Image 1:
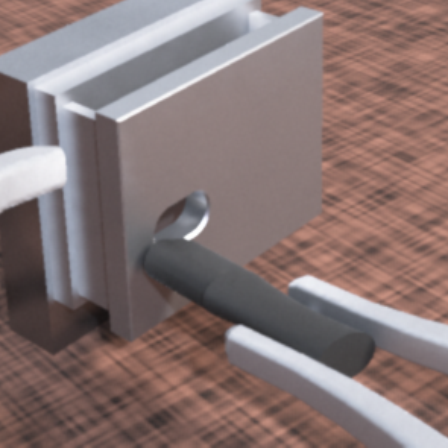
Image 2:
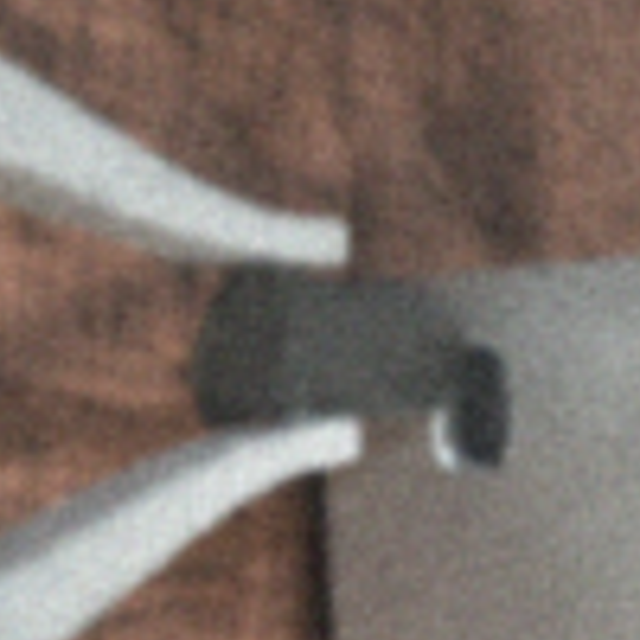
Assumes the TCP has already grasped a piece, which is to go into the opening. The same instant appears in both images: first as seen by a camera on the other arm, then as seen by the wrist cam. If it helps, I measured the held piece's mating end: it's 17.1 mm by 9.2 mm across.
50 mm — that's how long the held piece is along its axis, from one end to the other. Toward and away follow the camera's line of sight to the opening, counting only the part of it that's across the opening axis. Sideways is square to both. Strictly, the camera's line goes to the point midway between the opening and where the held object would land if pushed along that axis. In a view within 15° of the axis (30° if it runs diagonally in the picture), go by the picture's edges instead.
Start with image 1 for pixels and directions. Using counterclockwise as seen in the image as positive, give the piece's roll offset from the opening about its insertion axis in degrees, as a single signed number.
-24
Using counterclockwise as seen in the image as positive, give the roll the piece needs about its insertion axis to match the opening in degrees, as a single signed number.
24
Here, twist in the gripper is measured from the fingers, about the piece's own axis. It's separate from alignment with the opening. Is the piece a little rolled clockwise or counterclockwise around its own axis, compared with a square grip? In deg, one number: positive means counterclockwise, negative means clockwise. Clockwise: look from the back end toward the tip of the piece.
-24
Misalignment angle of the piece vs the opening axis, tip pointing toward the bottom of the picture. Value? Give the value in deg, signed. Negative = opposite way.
-3
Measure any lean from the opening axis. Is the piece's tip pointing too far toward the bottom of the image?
No
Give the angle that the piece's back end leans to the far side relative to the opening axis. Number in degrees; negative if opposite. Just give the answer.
-1
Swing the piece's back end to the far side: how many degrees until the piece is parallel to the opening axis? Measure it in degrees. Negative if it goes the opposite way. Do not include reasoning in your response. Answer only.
1
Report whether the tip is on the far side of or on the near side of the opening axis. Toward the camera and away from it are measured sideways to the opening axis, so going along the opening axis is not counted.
near side
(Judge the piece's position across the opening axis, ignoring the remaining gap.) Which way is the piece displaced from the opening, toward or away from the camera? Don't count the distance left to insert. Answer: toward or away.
toward
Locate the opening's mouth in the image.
[182, 221]
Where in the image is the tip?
[168, 256]
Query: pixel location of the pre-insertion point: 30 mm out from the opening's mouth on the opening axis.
[288, 269]
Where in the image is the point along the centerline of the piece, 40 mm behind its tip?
[308, 335]
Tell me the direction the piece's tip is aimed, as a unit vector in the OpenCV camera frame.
[-0.64, -0.28, 0.72]
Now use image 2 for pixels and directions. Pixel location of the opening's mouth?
[473, 406]
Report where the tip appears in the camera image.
[430, 356]
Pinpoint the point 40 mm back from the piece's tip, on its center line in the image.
[284, 346]
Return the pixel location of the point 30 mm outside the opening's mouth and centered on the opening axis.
[383, 419]
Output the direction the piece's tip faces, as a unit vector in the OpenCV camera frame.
[0.48, 0.01, 0.88]
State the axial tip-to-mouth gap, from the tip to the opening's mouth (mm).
2 mm
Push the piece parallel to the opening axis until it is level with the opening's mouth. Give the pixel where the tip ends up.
[435, 355]
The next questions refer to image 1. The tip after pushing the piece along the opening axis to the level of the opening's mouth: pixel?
[162, 253]
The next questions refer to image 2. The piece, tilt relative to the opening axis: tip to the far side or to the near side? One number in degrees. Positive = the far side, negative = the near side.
-1
